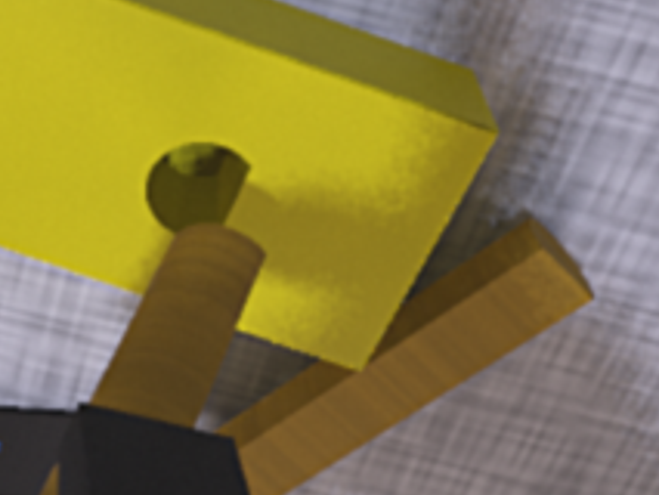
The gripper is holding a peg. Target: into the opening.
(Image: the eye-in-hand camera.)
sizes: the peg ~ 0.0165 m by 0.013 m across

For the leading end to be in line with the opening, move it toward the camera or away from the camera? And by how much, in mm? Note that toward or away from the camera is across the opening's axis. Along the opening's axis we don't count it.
3.3 mm toward
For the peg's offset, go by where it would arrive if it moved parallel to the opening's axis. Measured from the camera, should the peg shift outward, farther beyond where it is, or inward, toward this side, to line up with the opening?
Inward
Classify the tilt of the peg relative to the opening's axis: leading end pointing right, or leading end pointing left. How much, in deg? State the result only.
17° right
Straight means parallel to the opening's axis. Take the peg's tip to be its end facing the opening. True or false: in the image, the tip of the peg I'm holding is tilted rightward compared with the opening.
True
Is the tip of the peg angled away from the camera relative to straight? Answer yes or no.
no
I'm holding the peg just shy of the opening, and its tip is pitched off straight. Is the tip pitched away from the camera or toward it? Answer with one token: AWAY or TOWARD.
TOWARD
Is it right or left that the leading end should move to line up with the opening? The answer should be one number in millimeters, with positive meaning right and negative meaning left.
-2.8
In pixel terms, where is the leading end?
(220, 269)
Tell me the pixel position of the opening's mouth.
(202, 192)
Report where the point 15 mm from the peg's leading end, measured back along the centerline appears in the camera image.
(189, 338)
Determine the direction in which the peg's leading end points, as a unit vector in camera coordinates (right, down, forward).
[0.39, -0.52, 0.76]
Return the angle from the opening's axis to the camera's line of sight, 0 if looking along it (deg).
31
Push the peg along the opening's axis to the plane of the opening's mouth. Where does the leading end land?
(220, 210)
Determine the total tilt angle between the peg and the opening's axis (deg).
18
